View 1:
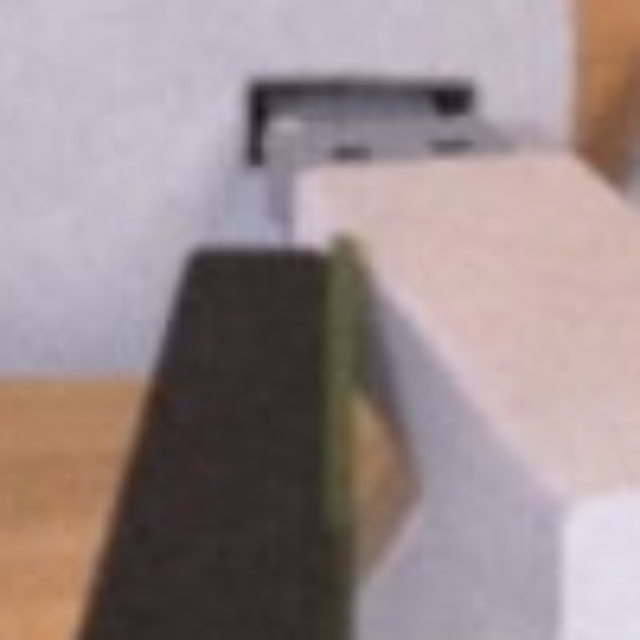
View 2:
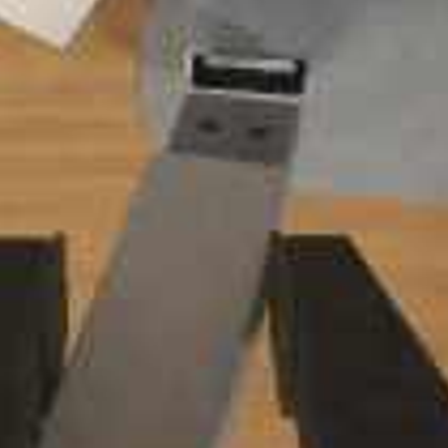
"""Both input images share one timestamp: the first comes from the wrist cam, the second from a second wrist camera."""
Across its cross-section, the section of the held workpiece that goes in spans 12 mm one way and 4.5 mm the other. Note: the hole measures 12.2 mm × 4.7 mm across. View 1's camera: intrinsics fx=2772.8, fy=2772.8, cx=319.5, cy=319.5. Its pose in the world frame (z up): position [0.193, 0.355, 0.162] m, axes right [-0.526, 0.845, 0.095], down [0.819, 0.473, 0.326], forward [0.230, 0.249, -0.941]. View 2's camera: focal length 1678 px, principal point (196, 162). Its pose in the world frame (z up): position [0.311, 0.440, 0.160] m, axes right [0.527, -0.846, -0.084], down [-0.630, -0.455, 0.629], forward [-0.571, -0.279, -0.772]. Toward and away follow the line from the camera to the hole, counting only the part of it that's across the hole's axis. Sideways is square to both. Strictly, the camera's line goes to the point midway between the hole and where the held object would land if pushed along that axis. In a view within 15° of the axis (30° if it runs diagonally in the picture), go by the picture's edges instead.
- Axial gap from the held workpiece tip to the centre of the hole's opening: 7.0 mm
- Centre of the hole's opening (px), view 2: (248, 74)
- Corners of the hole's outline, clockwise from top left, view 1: (250, 83), (472, 85), (468, 168), (248, 167)
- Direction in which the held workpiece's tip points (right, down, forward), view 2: [0.22, -0.61, 0.76]
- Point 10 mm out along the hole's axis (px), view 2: (242, 132)
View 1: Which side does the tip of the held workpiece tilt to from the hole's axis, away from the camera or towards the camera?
Towards
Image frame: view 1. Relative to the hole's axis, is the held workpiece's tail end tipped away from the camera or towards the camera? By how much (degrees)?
Away, 3.3 deg
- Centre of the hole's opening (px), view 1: (360, 126)
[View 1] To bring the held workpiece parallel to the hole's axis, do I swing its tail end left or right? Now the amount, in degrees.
Left, 7.0 deg
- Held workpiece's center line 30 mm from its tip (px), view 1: (547, 352)
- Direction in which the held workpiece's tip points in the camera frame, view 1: [-0.23, -0.32, 0.92]
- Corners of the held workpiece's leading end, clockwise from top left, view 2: (187, 88), (302, 103), (301, 138), (187, 123)
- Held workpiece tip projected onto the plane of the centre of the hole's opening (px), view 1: (360, 127)
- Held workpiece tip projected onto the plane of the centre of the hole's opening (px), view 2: (248, 74)
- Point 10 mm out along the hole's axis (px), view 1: (381, 176)
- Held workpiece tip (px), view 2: (244, 113)
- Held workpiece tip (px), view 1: (374, 161)
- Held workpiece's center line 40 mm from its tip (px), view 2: (152, 391)
